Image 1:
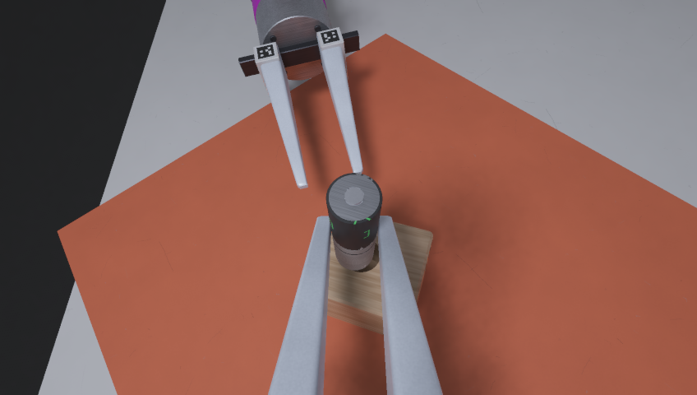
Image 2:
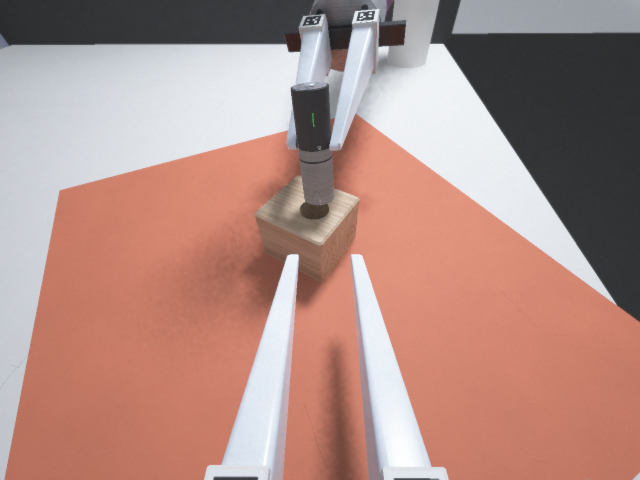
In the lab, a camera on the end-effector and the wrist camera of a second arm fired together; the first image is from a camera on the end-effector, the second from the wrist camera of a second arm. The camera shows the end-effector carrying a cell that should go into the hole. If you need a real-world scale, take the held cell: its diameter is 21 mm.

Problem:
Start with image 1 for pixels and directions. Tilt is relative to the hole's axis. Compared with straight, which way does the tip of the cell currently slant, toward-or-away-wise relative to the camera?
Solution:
Away from the camera

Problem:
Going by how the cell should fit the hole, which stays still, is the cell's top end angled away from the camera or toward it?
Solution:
The top end is angled 9 degrees toward the camera.

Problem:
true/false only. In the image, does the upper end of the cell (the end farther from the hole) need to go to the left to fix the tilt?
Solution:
true

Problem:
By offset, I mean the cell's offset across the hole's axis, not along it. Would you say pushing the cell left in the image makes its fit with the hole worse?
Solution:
Yes

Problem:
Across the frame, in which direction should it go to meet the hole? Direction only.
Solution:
right

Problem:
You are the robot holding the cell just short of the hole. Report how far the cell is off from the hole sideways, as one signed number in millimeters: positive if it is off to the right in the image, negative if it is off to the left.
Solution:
-3.7 mm

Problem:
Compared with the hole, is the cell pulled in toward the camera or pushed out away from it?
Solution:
Pulled in

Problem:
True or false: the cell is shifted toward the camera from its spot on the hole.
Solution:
True

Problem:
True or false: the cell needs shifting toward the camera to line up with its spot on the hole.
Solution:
False
